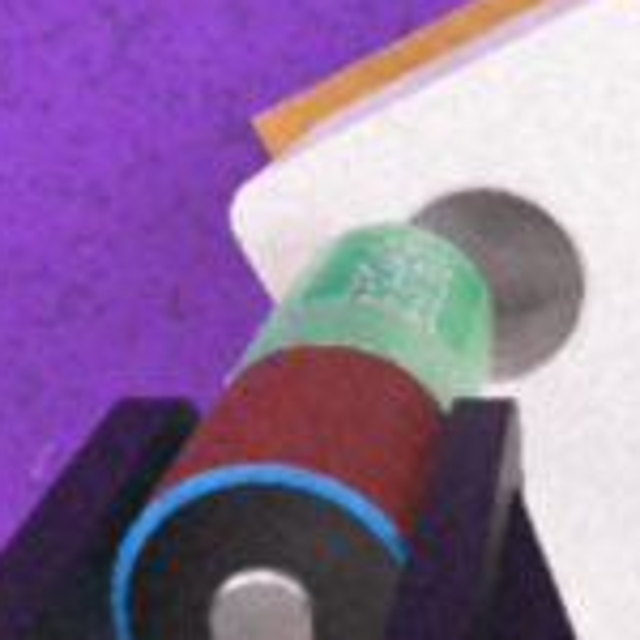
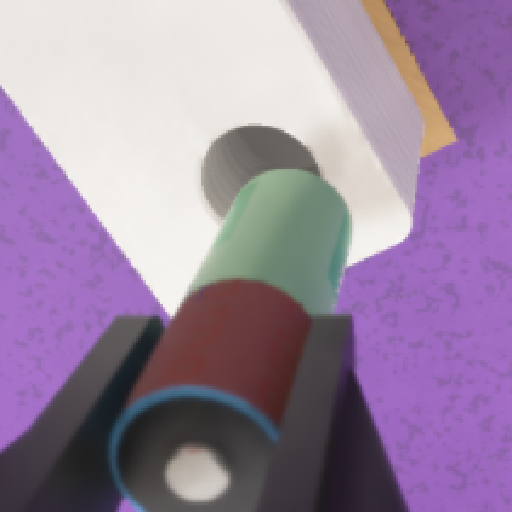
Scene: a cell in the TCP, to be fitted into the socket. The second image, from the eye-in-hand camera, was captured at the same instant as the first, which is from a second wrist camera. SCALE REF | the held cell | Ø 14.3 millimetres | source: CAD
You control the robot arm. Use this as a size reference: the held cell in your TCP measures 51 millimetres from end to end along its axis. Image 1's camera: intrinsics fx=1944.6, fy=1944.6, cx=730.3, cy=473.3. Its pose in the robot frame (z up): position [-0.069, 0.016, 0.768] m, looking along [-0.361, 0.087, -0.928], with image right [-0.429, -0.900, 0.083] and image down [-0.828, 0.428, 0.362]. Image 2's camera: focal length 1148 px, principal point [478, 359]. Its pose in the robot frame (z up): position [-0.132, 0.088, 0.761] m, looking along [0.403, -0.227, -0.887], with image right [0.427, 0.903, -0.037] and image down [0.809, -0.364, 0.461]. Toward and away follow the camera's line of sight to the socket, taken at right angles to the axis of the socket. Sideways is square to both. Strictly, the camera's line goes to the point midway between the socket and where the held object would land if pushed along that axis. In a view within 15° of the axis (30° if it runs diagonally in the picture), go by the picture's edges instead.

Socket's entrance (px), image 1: [484, 289]
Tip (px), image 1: [391, 321]
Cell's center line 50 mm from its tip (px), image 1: [267, 614]
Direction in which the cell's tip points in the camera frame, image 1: [-0.05, -0.34, 0.94]
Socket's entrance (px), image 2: [260, 184]
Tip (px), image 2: [292, 225]
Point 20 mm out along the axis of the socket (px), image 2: [230, 254]
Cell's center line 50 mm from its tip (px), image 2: [198, 467]
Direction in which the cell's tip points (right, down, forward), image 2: [0.00, -0.48, 0.88]
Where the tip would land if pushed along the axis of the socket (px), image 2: [305, 186]
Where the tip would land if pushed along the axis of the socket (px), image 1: [409, 286]

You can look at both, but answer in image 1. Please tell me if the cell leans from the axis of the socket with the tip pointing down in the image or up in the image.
Up

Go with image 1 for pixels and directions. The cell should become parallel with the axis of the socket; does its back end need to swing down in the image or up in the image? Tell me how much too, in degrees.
Up, 2 degrees

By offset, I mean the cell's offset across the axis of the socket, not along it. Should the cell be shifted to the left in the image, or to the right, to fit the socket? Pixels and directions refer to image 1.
It should be shifted to the right.

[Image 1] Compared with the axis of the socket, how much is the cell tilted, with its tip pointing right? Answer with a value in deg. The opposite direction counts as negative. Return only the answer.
0
